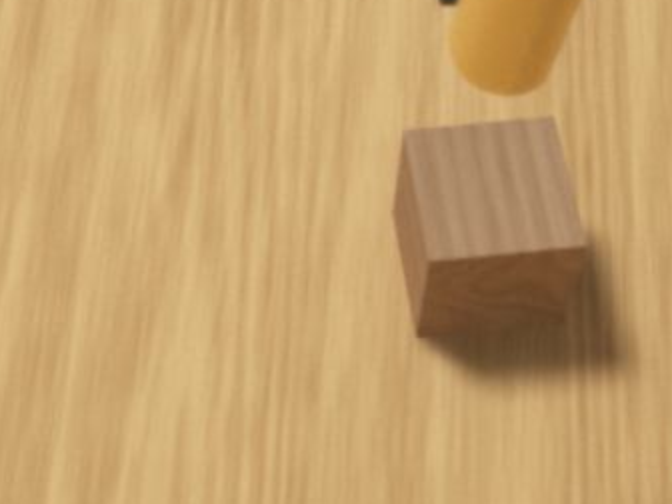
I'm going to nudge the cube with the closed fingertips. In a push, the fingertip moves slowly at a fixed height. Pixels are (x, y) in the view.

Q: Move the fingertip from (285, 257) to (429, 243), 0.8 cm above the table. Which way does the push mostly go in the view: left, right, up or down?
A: right

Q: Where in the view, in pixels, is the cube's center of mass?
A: (484, 228)

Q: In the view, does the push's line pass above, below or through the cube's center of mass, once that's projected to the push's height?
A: Through it

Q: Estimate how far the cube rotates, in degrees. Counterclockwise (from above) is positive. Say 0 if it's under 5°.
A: 0
